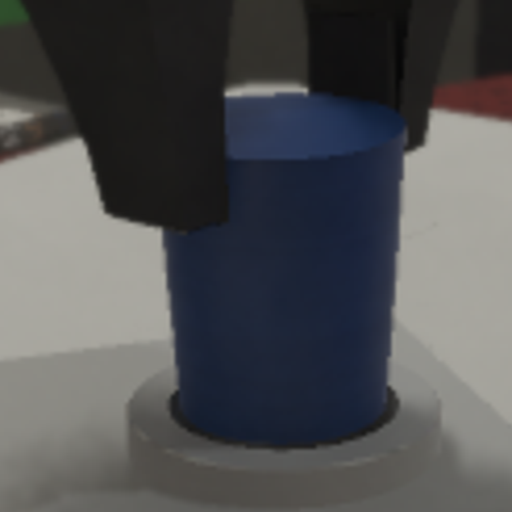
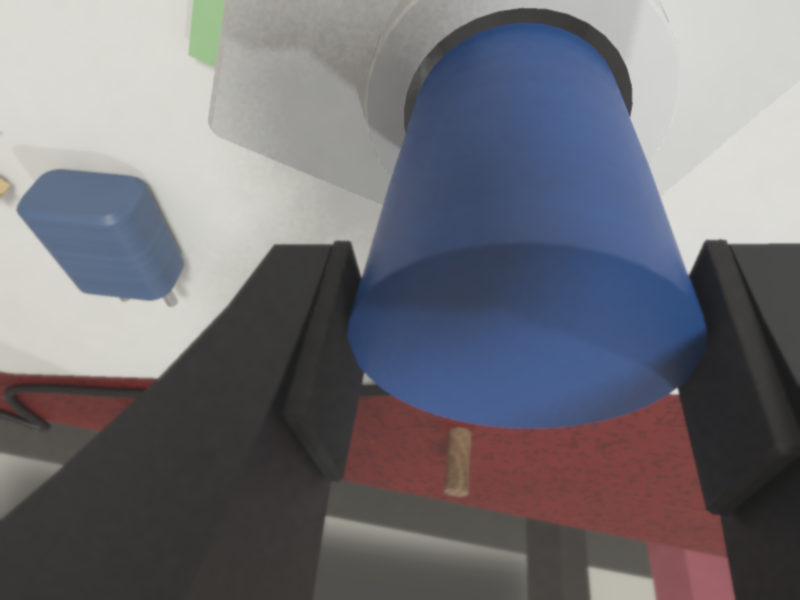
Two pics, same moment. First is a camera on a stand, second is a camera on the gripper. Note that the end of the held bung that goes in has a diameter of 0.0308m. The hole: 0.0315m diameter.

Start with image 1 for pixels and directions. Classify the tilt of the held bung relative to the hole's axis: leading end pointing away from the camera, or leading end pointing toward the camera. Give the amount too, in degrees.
0°
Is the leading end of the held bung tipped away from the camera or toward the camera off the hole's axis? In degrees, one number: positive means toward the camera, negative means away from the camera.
0
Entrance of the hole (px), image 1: (283, 402)
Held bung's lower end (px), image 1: (282, 400)
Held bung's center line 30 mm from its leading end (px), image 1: (279, 188)
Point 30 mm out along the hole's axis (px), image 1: (280, 189)
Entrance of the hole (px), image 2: (512, 124)
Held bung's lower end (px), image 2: (512, 125)
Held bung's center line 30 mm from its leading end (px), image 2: (513, 290)
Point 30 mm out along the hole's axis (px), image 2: (515, 288)
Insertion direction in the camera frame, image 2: [0.12, -0.79, 0.60]
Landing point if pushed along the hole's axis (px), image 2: (512, 124)
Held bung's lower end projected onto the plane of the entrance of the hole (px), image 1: (282, 402)
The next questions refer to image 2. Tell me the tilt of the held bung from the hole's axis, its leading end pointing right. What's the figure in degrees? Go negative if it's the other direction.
0
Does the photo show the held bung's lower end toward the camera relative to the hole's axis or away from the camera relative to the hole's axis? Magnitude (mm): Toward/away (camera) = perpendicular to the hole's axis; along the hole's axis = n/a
0 mm
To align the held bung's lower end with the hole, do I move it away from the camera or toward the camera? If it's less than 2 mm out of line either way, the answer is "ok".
ok
